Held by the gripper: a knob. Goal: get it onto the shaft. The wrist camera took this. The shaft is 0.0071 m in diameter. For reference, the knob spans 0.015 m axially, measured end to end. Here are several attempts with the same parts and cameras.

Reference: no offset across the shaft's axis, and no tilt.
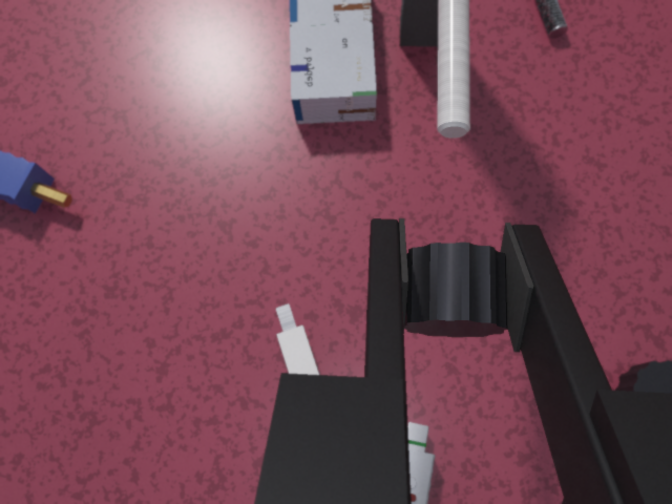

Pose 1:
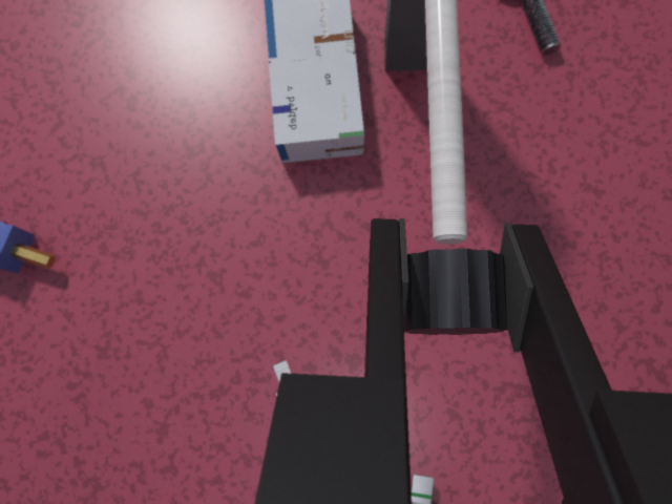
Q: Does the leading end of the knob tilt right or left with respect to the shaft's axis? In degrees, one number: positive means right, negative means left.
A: 0.1
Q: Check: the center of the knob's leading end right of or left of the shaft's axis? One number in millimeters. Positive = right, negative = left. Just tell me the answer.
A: 0.0
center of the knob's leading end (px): (451, 258)
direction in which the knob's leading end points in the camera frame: [0.00, -0.98, 0.20]
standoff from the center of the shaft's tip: 3.6 mm
